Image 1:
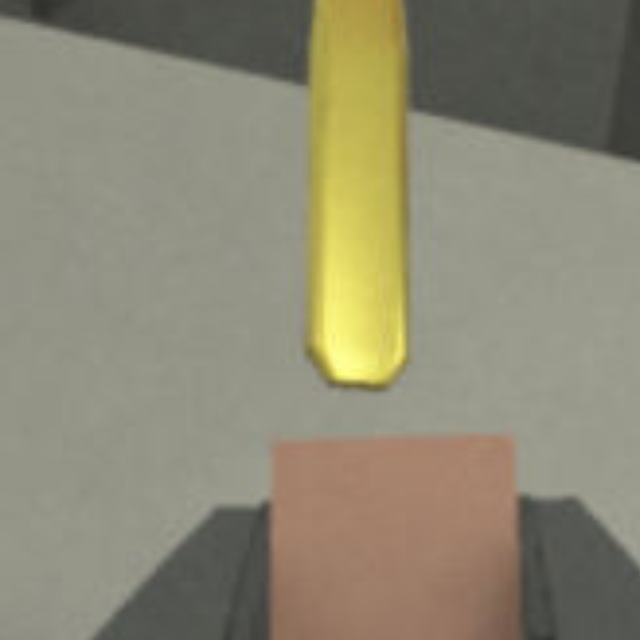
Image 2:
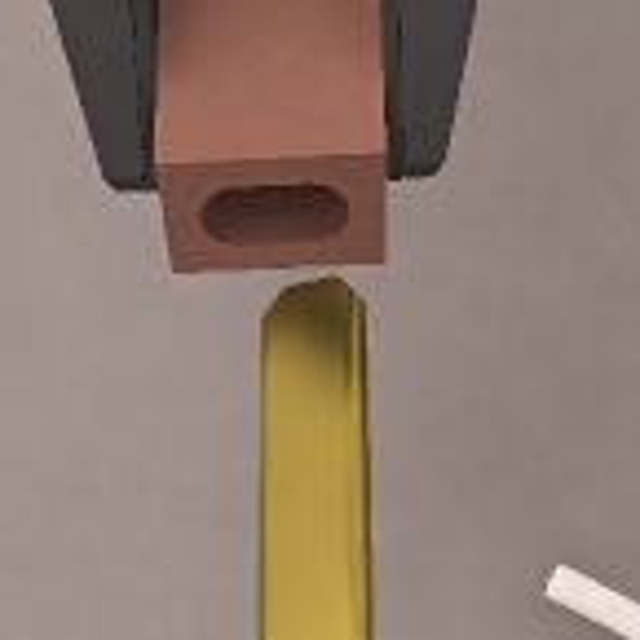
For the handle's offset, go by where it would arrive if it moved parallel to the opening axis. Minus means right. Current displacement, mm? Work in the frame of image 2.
-4.7 mm
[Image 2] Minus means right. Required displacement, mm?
4.7 mm
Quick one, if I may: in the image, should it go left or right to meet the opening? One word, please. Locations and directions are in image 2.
left
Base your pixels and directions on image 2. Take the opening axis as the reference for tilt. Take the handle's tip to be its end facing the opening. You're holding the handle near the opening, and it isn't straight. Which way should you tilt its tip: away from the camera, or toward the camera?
away
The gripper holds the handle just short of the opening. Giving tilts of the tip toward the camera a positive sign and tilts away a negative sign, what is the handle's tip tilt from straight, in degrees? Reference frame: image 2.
+2°
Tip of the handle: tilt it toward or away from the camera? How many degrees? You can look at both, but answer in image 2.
Away, 2°
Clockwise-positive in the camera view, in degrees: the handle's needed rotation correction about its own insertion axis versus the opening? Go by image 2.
17°
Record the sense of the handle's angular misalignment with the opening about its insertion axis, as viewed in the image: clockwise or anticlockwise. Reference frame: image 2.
anticlockwise
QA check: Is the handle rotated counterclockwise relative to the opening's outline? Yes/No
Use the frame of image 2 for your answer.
Yes
